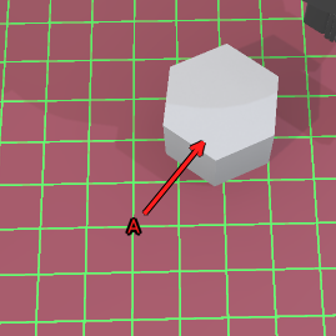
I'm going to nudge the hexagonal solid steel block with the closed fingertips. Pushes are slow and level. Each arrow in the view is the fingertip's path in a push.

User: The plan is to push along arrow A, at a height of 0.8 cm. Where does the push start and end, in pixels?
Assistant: From (145, 212) to (202, 143)

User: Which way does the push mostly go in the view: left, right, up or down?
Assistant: up

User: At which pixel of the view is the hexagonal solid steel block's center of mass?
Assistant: (220, 116)

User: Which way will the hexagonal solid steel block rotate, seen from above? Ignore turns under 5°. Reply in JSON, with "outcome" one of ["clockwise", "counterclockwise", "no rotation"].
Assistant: {"outcome": "no rotation"}
